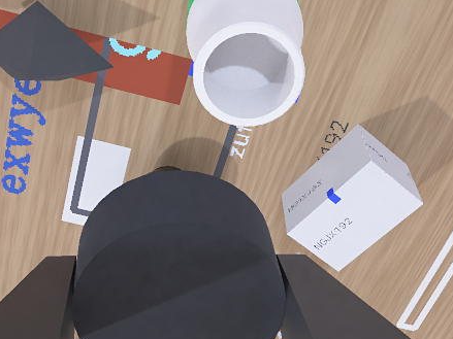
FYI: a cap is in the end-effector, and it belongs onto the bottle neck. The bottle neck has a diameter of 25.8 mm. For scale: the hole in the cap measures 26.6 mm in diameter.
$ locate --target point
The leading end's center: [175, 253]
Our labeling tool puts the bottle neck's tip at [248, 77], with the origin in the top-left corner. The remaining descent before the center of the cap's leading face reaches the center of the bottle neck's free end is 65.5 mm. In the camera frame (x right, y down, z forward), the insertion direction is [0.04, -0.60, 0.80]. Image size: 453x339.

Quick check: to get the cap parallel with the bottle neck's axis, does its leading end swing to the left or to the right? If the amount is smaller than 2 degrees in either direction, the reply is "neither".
right

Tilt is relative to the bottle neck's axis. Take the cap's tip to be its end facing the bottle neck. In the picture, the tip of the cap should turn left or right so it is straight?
right

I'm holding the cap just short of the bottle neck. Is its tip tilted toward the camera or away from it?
Away from the camera.

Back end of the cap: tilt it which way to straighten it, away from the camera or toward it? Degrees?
Away from the camera, 2°

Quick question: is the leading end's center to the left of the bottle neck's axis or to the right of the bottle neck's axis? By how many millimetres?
14 mm left

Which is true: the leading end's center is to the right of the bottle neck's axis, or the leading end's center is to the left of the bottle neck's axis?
left

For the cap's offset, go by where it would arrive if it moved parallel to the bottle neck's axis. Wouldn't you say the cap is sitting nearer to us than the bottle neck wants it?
No

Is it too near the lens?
No
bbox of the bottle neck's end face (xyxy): [195, 24, 302, 125]
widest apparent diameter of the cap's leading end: 192 px
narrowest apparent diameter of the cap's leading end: 156 px
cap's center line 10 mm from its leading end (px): [178, 292]
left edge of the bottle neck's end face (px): [195, 78]
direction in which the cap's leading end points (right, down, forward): [-0.04, -0.57, 0.82]
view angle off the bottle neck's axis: 24 degrees
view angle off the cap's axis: 35 degrees
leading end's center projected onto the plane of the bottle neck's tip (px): [187, 83]
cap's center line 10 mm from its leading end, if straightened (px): [172, 294]
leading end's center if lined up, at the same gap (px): [265, 247]
